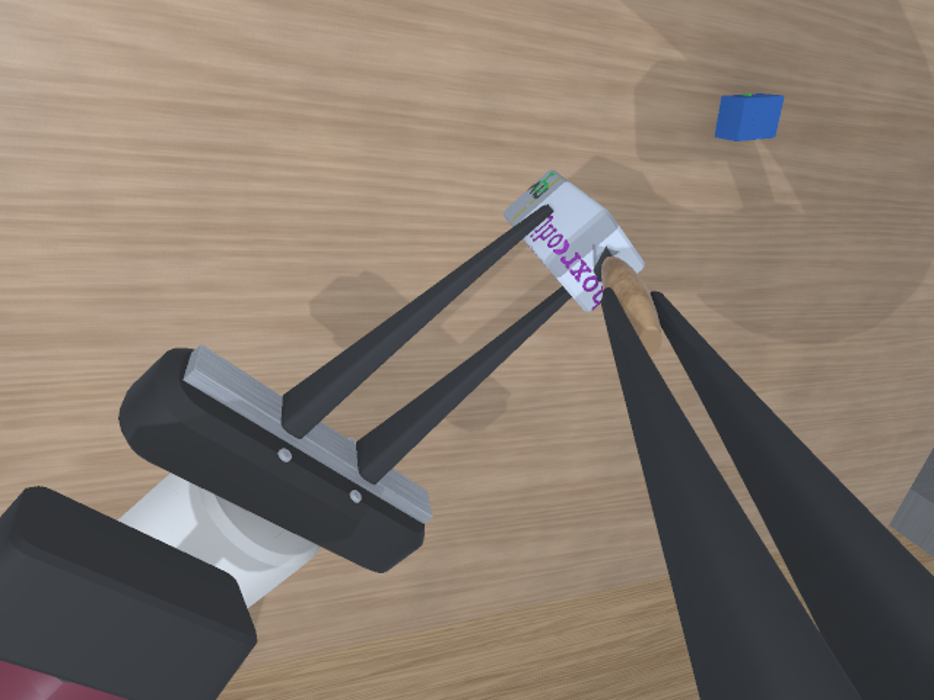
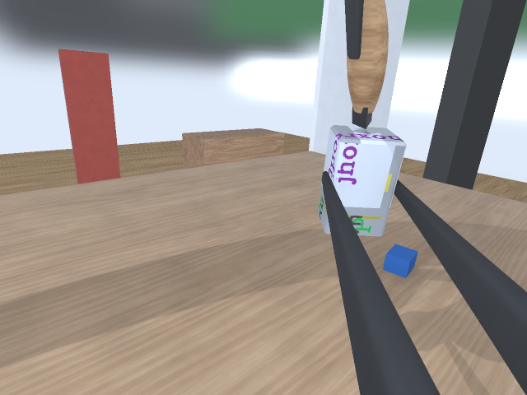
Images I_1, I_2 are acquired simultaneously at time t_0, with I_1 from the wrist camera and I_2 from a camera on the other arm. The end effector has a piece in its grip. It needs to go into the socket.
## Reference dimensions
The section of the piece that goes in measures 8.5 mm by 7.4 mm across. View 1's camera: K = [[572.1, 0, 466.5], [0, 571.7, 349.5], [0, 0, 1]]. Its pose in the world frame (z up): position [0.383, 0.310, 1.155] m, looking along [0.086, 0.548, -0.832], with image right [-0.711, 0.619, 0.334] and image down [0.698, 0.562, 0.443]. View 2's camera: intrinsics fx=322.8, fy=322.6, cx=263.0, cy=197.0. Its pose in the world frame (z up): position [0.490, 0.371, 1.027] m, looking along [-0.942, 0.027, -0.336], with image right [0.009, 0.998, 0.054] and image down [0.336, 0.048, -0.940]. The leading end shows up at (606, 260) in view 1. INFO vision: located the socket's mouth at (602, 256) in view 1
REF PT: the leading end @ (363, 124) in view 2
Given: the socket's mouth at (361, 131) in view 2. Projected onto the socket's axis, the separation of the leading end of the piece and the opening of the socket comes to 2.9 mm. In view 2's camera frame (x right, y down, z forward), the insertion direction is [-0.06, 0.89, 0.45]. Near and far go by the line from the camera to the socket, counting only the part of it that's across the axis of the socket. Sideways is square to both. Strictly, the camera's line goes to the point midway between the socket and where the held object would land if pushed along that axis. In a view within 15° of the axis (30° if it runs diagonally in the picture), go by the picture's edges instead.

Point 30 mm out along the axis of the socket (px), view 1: (651, 301)
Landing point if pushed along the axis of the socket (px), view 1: (602, 256)
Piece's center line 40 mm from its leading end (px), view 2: (368, 21)

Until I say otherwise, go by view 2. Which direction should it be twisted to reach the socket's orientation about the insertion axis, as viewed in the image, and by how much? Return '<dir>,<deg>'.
counterclockwise,31

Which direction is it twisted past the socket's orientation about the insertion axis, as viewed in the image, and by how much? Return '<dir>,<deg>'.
clockwise,31

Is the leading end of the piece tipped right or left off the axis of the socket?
Right

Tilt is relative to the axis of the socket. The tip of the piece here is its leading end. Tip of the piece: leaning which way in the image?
Right
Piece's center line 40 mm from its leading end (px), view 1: (639, 322)
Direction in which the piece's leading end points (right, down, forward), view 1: [0.01, -0.51, 0.86]
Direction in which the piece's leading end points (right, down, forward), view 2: [0.13, 0.80, 0.59]
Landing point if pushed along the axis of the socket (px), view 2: (361, 131)
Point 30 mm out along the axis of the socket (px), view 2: (376, 56)

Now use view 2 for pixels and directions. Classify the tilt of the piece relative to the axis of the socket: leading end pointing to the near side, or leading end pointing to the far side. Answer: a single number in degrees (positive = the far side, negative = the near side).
12

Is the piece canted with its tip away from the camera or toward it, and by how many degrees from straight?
Tip away from the camera, 12°
